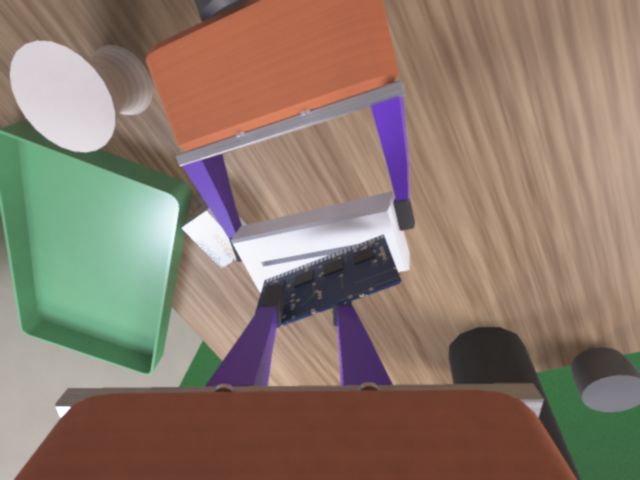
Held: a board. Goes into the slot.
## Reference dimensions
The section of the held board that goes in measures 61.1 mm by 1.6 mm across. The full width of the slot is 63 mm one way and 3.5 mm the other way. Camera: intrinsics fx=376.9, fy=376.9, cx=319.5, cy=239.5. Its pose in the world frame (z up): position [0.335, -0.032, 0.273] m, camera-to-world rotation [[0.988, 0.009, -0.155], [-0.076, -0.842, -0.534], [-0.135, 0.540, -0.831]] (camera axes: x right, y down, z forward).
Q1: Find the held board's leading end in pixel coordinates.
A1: [323, 258]
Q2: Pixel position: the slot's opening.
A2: [315, 254]
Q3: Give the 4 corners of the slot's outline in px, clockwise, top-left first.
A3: [260, 261], [374, 240], [376, 246], [262, 266]
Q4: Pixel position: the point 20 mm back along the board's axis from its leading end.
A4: [323, 279]
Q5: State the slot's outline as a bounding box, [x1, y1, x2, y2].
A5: [260, 240, 376, 266]
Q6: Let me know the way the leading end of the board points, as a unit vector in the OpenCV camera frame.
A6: [0.01, -0.40, 0.91]
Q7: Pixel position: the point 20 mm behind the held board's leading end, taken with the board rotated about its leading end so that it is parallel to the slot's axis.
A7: [313, 286]
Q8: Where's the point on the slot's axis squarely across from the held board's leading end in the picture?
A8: [310, 268]
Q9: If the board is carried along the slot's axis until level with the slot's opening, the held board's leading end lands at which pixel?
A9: [327, 245]
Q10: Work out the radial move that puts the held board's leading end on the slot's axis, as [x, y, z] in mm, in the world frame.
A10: [-6.9, -6.1, -0.6]
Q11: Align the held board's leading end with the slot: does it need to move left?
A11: yes
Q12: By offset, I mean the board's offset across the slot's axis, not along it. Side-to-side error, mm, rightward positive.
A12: 4.4 mm
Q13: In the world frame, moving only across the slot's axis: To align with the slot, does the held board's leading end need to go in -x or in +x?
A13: -x
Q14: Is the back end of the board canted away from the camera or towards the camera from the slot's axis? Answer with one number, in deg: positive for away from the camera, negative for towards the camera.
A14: -13
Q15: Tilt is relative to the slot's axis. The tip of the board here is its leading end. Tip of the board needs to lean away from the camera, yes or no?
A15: No
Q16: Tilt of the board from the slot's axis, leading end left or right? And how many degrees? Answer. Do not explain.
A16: 8° left
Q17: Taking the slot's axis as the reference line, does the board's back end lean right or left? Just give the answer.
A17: right
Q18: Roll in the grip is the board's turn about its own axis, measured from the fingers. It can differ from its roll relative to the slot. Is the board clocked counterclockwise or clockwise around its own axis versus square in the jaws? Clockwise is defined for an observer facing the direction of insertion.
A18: counterclockwise
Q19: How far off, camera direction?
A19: 8.1 mm too close to the camera.
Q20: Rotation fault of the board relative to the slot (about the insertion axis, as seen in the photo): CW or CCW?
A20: CCW
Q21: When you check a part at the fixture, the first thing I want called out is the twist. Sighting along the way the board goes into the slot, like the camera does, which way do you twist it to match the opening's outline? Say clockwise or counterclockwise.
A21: clockwise
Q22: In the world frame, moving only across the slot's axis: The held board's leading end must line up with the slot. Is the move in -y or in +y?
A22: -y
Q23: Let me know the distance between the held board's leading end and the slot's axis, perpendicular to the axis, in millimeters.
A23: 9.2
